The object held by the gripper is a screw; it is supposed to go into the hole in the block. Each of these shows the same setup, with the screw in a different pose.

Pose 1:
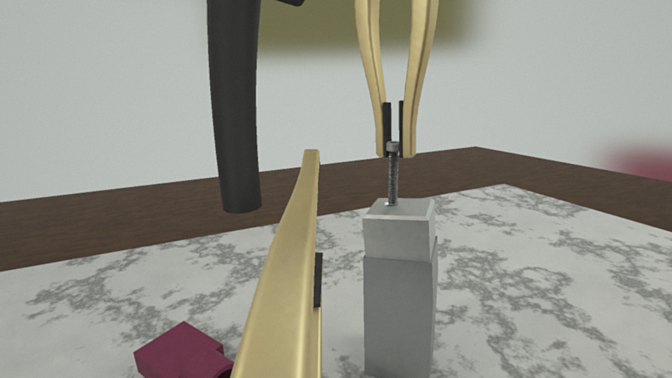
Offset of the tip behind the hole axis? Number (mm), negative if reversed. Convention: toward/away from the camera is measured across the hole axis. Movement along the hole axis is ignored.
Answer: -1.2

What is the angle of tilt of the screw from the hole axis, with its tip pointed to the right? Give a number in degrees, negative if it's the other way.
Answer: -5

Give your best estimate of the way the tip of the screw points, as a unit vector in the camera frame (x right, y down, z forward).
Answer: [0.03, 0.94, 0.33]

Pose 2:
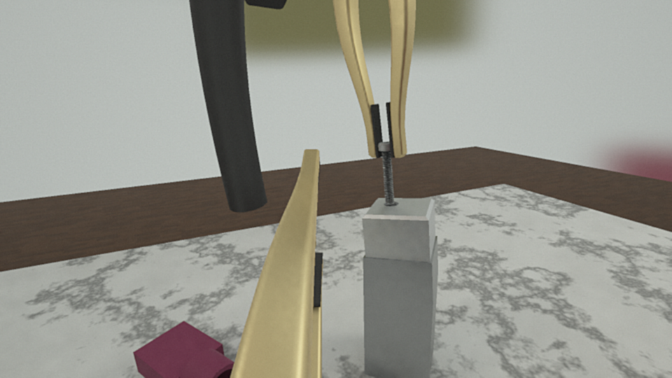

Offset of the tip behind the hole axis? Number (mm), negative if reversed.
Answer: 1.2

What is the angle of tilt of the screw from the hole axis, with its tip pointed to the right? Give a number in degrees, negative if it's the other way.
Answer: 0

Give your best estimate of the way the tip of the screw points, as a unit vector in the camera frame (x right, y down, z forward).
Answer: [0.11, 0.96, 0.26]

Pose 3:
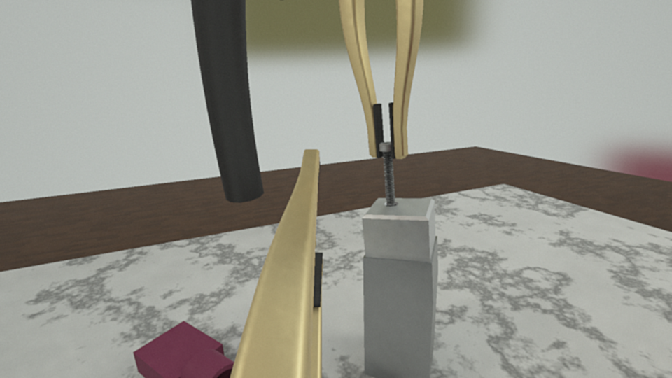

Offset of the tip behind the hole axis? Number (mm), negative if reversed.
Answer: -0.4

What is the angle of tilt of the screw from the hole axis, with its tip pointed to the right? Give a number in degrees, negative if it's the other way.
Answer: 0

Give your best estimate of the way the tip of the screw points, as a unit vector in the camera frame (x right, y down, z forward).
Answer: [0.10, 0.96, 0.26]

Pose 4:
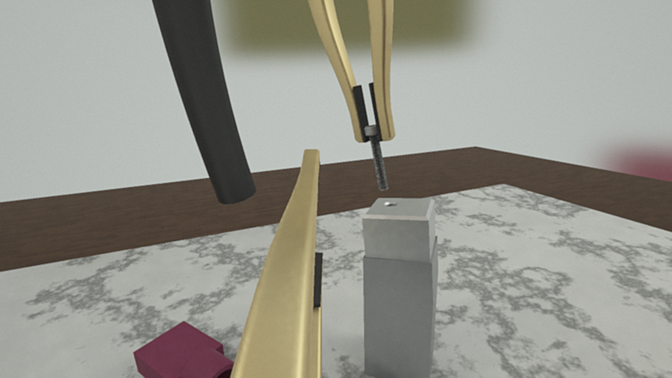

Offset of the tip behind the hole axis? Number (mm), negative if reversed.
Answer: -6.3

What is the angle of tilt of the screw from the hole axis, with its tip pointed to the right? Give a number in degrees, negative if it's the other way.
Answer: 6

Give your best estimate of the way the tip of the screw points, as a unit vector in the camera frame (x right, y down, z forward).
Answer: [0.22, 0.93, 0.30]

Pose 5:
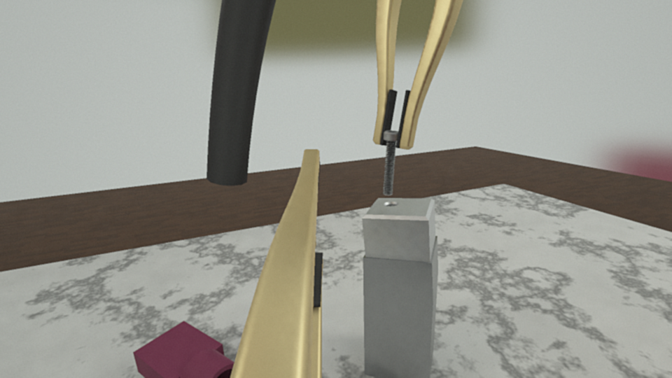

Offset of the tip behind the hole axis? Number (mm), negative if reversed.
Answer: -2.5

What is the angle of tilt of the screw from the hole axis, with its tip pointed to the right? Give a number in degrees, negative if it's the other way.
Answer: -7

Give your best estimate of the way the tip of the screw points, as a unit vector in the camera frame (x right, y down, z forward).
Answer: [-0.01, 0.93, 0.36]

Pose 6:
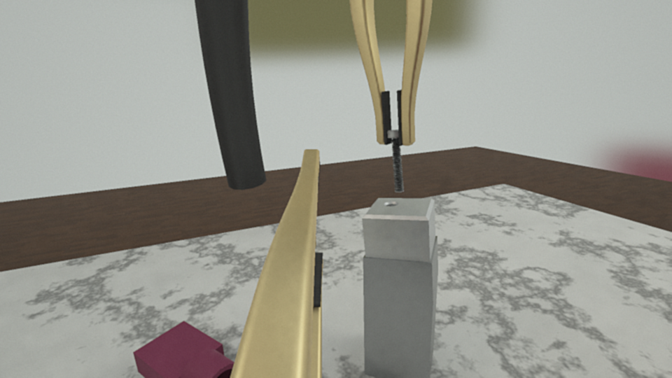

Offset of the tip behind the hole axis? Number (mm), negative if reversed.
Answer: 4.2

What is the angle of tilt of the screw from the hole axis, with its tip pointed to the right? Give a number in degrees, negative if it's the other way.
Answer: 1

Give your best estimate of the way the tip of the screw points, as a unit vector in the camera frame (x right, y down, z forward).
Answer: [0.11, 0.98, 0.19]

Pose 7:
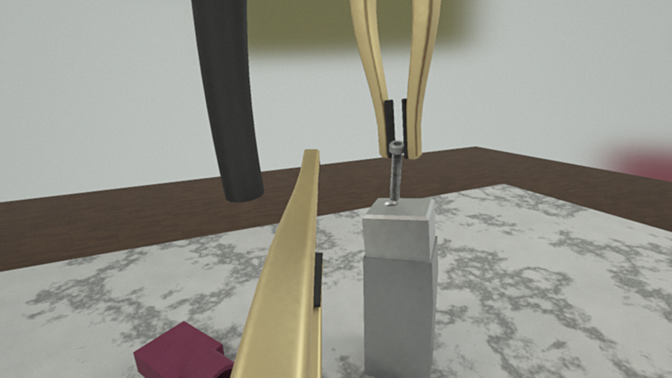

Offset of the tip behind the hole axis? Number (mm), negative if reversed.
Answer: -1.1

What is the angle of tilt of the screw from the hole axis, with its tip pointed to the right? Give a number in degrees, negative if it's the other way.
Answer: -5

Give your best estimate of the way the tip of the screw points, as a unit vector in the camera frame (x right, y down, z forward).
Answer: [0.06, 0.81, 0.58]

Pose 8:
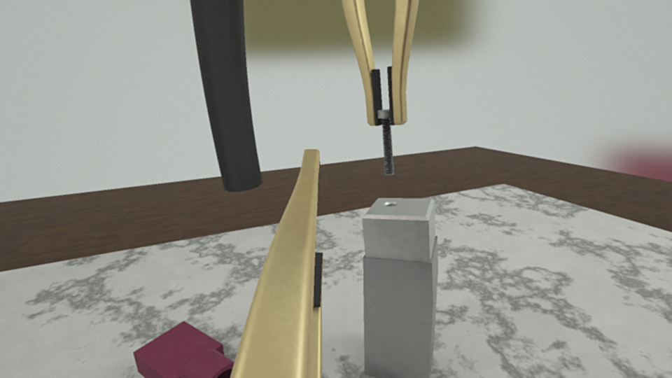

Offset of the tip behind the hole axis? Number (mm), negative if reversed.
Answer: 0.0

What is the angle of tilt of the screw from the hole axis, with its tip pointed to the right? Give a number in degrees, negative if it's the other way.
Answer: 0

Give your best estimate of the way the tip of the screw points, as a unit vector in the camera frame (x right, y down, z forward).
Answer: [0.10, 0.96, 0.26]
